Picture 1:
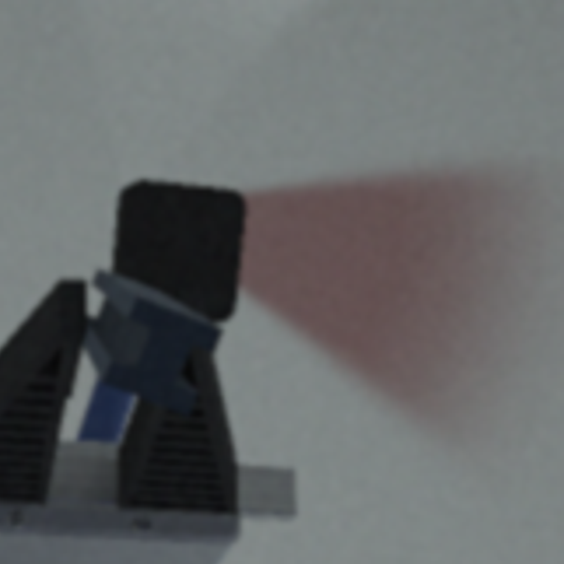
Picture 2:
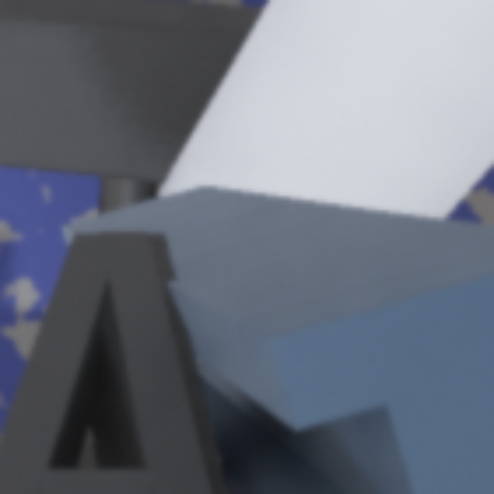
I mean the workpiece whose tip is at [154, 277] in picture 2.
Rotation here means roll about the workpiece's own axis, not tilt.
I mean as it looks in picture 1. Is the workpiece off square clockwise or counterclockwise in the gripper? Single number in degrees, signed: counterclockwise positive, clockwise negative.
-16

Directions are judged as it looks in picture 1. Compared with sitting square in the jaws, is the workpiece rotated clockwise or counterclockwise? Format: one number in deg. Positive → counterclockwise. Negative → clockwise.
-16

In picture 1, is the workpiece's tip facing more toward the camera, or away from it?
Toward
